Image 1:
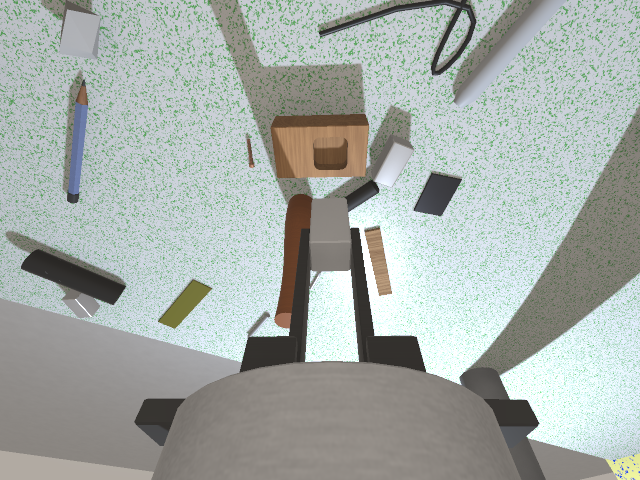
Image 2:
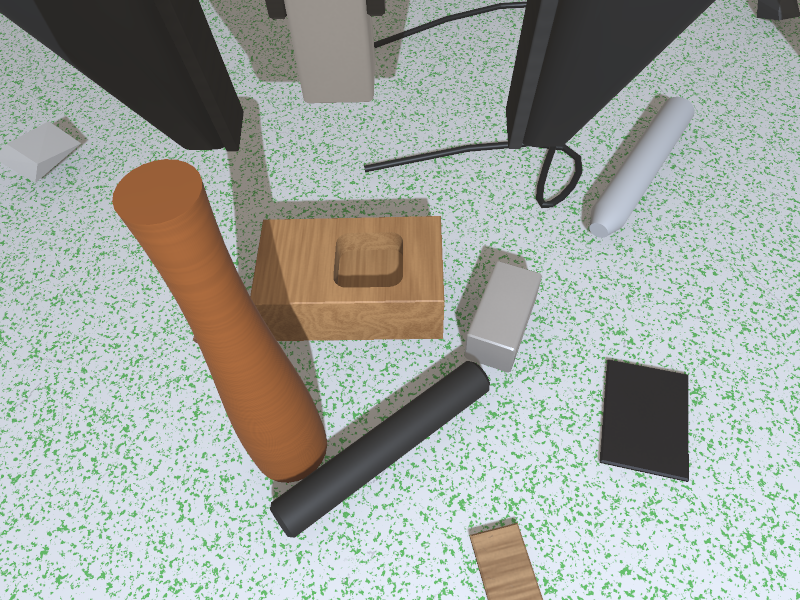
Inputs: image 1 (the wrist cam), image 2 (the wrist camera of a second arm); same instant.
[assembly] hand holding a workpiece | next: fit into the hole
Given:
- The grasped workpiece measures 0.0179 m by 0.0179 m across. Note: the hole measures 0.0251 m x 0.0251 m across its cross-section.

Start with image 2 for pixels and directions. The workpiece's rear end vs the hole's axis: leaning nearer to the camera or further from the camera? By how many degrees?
0°
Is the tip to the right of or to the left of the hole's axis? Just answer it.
left
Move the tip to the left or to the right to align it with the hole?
right
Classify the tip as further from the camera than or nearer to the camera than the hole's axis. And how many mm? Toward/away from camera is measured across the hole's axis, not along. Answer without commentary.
0.2 mm further
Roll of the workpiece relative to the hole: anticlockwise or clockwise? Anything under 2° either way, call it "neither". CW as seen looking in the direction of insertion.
neither
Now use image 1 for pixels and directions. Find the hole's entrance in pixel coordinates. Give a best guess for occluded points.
(330, 154)
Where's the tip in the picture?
(329, 212)
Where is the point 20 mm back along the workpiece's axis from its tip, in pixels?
(330, 235)
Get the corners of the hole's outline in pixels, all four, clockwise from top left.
(312, 137), (348, 136), (347, 169), (314, 170)
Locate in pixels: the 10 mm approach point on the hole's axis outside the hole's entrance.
(330, 159)
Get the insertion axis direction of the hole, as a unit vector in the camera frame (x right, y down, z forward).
[0.01, -0.62, 0.78]
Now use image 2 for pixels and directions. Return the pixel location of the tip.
(340, 81)
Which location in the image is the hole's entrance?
(368, 259)
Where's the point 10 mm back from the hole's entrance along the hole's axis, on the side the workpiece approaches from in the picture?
(366, 241)
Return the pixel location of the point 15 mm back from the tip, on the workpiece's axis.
(333, 29)
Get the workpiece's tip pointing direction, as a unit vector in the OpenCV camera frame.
[0.03, 0.55, 0.83]
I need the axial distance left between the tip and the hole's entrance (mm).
76.6
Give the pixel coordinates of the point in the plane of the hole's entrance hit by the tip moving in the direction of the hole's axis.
(365, 259)
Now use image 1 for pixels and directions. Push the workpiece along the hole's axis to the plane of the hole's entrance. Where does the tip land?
(328, 154)
